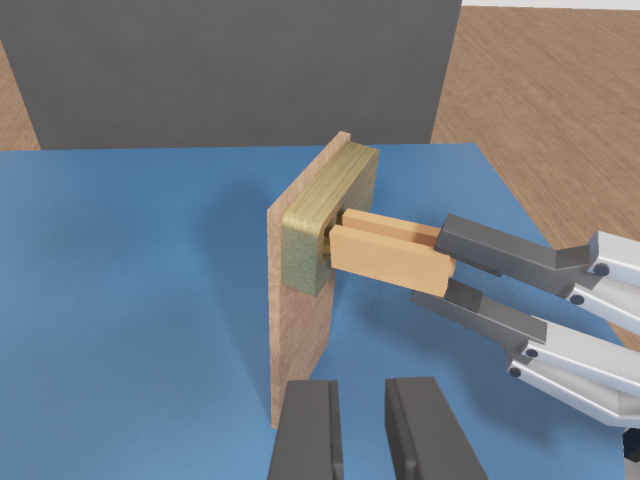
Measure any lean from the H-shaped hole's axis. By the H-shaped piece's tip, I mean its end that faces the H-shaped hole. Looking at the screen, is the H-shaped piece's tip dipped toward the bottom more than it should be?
Yes
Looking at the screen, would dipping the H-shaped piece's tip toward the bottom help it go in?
No
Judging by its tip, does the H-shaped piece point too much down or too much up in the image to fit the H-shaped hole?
down
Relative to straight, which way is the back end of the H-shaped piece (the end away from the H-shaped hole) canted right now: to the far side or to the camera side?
Camera side
